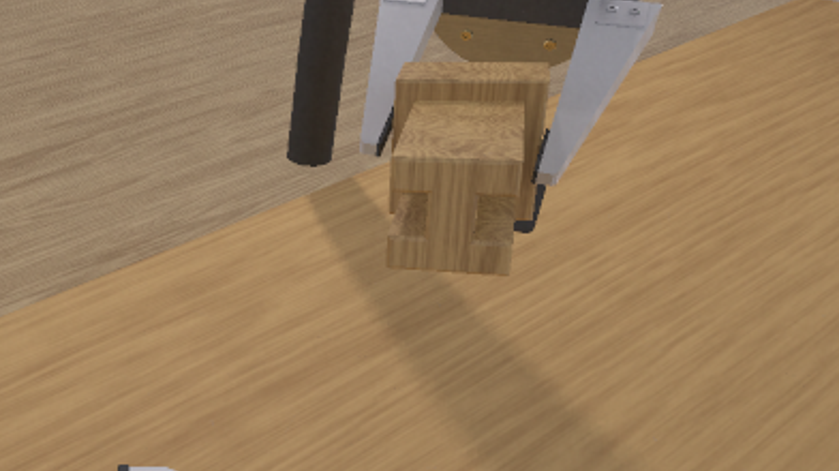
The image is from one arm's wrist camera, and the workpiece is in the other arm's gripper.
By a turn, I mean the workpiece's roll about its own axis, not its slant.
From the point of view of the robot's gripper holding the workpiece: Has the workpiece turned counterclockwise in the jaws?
no
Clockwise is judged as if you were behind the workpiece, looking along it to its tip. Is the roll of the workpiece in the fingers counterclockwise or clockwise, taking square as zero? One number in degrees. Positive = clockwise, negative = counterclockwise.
7
